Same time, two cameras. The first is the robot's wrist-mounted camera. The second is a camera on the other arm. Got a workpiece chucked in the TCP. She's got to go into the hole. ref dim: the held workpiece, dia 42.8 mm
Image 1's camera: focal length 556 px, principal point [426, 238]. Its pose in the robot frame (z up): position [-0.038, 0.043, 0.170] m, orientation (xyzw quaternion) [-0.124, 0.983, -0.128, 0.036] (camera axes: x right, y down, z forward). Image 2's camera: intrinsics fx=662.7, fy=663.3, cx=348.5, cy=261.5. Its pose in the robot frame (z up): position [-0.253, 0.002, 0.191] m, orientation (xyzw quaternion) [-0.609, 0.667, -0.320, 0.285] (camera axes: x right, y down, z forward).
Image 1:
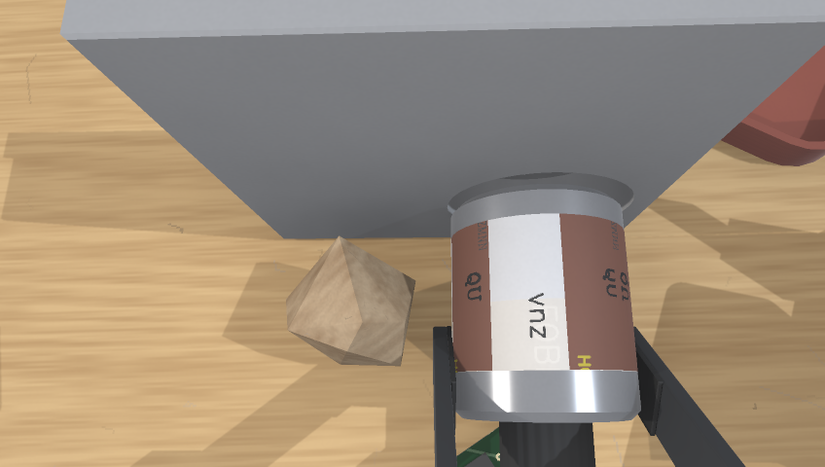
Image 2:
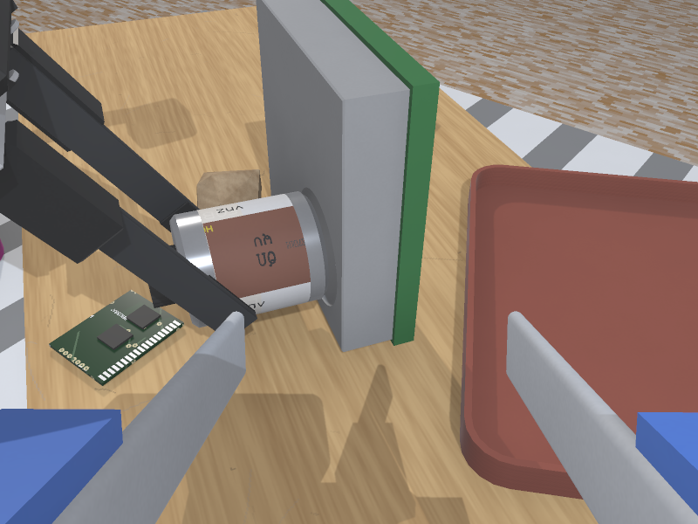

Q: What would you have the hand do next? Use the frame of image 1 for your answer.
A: It's lined up and straight, so push it straight in.
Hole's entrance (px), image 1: [538, 206]
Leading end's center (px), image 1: [533, 210]
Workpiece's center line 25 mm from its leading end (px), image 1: [538, 307]
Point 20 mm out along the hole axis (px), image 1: [542, 282]
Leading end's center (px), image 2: [312, 244]
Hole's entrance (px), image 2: [317, 247]
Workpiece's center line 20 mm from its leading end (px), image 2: [262, 255]
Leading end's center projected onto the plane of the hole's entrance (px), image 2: [316, 243]
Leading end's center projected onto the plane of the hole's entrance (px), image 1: [533, 205]

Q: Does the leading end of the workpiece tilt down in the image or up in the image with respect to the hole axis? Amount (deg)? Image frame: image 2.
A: 0 deg
